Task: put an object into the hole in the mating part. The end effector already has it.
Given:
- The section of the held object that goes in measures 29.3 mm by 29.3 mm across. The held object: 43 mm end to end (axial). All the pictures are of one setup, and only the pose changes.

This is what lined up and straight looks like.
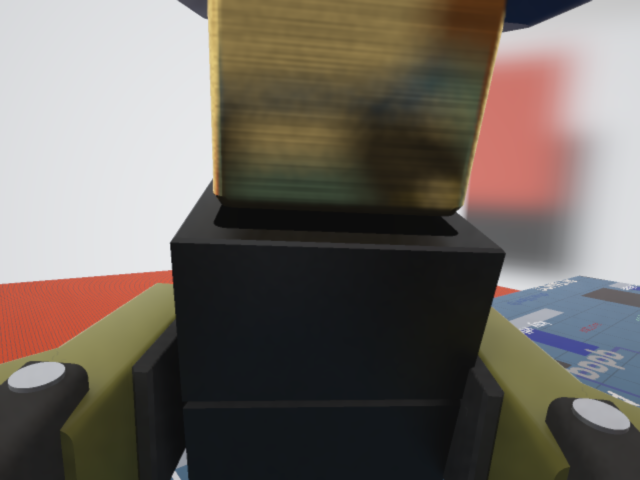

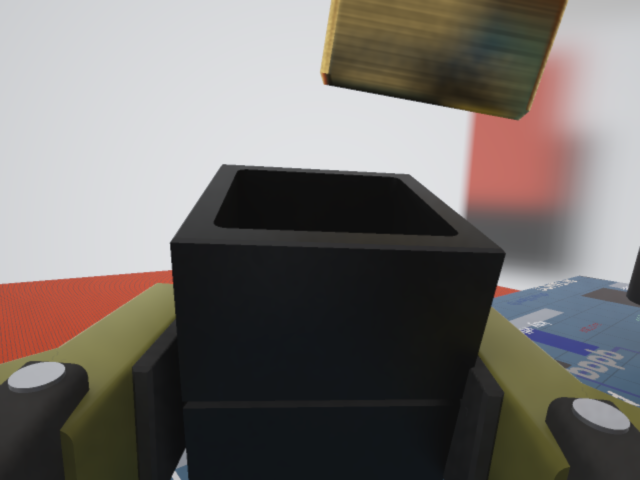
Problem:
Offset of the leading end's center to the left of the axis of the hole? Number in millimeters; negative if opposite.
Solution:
-10.6
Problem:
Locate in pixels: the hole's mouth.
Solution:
(328, 195)
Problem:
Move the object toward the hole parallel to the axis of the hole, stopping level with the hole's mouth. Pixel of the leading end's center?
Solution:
(395, 179)
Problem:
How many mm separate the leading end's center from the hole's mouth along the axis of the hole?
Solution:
13.8 mm

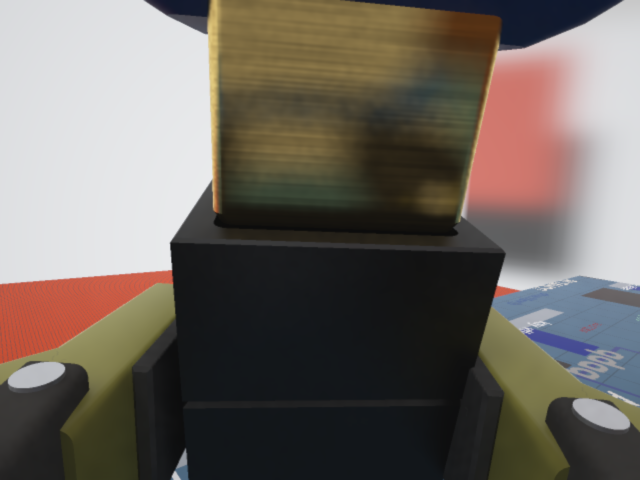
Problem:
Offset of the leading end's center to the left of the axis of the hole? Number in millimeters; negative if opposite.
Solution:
0.0
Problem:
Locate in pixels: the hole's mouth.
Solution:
(328, 195)
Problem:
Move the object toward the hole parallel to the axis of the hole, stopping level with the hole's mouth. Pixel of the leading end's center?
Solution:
(327, 196)
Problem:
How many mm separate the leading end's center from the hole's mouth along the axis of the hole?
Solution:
0.2 mm

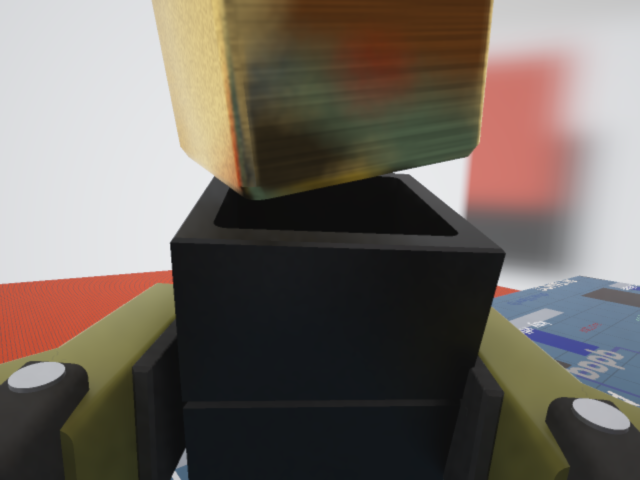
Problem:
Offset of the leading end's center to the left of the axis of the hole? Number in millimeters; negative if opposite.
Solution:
2.2
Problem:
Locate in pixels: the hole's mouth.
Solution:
(328, 195)
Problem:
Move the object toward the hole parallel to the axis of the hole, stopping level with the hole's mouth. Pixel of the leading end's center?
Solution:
(312, 204)
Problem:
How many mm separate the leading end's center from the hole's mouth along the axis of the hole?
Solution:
6.8 mm

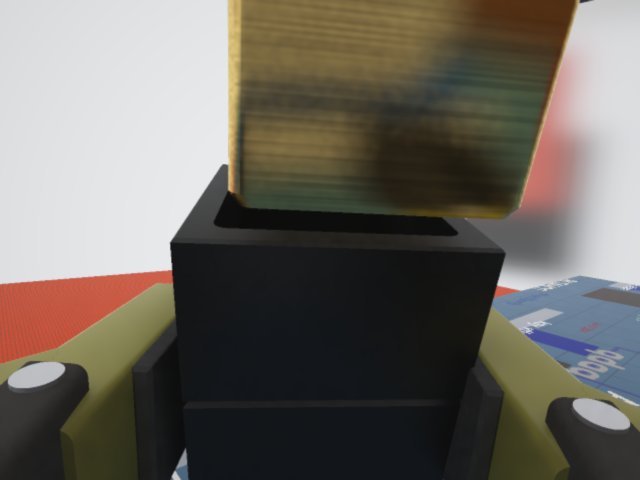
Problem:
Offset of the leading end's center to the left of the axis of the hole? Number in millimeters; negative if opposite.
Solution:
-3.4
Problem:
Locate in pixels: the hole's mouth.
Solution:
(328, 195)
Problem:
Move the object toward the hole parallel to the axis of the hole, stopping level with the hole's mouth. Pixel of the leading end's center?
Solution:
(350, 211)
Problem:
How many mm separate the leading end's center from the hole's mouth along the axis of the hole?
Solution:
4.5 mm

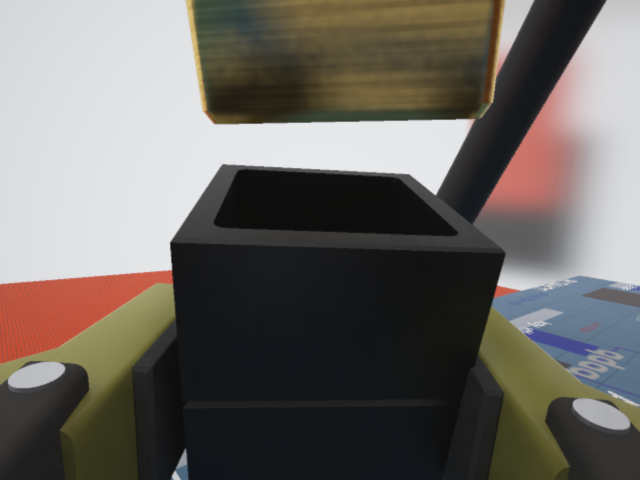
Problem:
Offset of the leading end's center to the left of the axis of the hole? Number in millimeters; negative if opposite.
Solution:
-2.2
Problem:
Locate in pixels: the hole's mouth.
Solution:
(328, 195)
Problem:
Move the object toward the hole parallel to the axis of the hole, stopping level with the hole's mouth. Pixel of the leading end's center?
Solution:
(342, 201)
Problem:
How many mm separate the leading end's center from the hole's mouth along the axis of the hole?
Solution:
12.8 mm

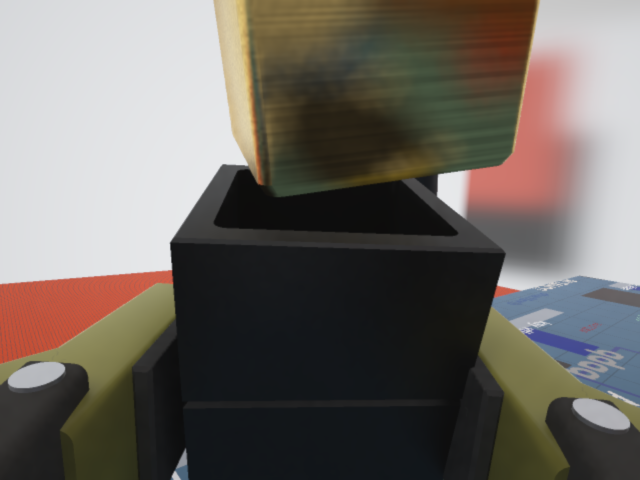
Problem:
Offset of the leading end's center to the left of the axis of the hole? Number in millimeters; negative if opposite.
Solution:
-2.7
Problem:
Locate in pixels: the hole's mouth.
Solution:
(328, 195)
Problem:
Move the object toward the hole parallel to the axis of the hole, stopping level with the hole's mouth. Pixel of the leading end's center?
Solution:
(346, 202)
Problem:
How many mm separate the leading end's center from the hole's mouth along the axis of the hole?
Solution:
7.3 mm

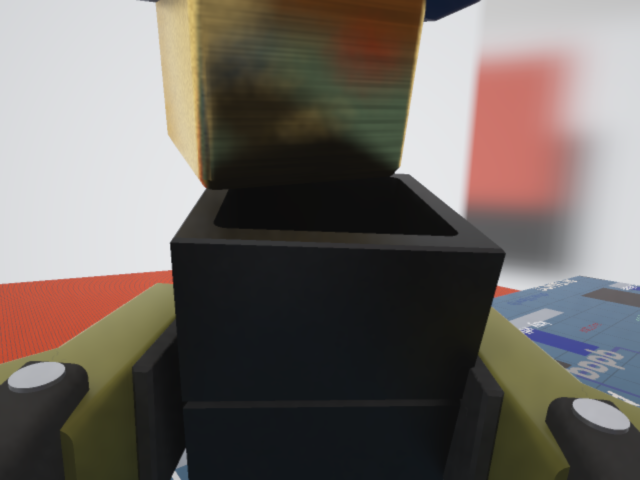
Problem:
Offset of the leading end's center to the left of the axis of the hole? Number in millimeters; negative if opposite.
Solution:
8.5
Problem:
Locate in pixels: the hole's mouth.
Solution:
(328, 195)
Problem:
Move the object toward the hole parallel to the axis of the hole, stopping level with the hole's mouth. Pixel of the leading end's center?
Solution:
(274, 180)
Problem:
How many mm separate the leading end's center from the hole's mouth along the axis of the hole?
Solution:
3.8 mm
